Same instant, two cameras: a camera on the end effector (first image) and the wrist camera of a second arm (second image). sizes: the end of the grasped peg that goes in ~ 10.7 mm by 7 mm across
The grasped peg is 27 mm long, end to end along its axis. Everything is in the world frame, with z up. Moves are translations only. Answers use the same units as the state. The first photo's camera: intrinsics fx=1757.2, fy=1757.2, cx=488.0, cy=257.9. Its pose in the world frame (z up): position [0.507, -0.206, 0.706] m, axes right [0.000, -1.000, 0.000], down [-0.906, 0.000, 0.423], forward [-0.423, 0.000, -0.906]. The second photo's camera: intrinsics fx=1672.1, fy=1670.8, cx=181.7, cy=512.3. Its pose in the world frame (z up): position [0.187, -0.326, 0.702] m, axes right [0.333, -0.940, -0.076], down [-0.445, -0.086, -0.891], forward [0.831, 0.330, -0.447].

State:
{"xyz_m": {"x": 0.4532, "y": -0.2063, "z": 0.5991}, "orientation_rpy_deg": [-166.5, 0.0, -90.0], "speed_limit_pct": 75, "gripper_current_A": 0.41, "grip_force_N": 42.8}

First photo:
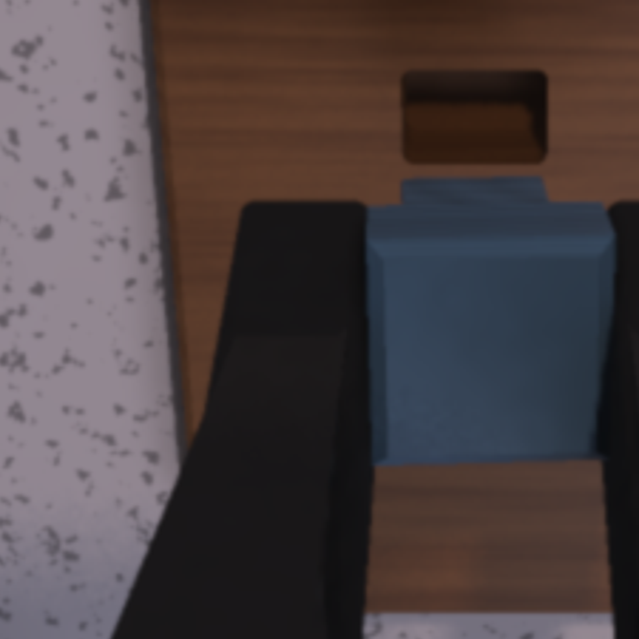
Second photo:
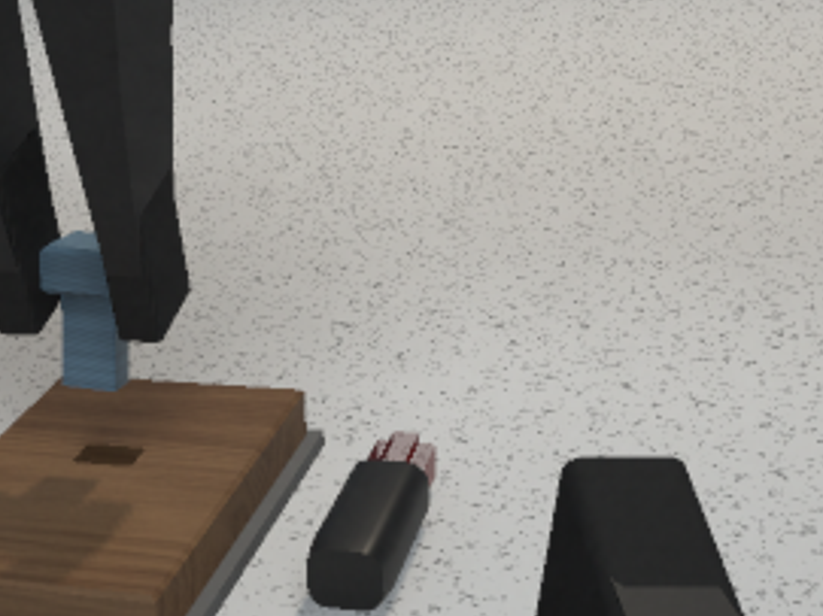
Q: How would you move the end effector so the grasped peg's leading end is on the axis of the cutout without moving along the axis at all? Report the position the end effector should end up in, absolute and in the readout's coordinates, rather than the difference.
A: {"x": 0.4556, "y": -0.2064, "z": 0.5991}
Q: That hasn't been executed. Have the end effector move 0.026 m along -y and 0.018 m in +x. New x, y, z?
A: {"x": 0.4712, "y": -0.2323, "z": 0.5991}
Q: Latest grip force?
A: 42.8 N
